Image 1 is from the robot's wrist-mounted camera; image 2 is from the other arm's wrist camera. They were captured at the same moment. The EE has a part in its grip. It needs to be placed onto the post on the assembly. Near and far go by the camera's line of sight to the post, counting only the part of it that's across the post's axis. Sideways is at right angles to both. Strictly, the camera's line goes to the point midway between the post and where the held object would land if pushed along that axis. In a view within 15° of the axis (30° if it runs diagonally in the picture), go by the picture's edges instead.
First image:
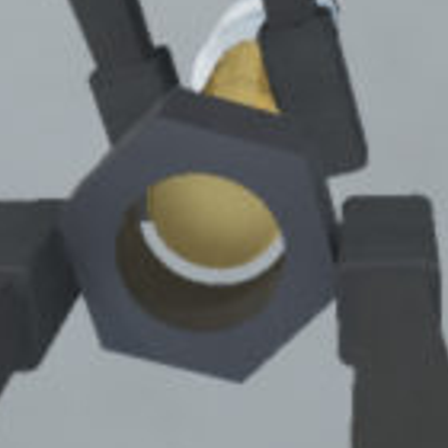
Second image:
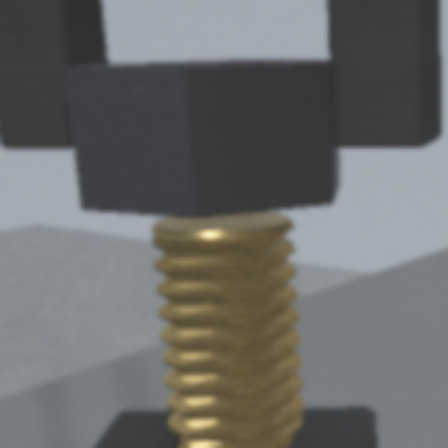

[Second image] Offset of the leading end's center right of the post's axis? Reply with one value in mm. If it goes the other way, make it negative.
0
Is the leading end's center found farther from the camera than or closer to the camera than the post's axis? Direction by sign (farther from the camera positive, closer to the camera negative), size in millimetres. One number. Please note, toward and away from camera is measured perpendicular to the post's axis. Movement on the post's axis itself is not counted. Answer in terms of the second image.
0
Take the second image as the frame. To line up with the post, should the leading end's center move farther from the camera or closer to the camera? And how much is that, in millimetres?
0 mm
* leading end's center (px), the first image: (216, 212)
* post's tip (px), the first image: (216, 207)
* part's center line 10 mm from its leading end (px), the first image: (204, 243)
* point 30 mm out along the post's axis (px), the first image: (177, 311)
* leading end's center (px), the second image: (217, 198)
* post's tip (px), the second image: (222, 220)
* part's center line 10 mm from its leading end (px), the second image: (210, 99)
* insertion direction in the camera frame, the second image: [0.02, 0.93, 0.37]
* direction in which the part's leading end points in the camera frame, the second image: [0.02, 0.93, 0.37]
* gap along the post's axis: 2 mm
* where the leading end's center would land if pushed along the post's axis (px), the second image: (219, 220)
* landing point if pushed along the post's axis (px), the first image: (218, 205)
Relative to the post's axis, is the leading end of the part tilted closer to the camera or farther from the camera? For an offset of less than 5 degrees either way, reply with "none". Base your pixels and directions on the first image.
none
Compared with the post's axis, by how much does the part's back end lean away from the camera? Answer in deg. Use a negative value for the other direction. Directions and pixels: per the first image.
0
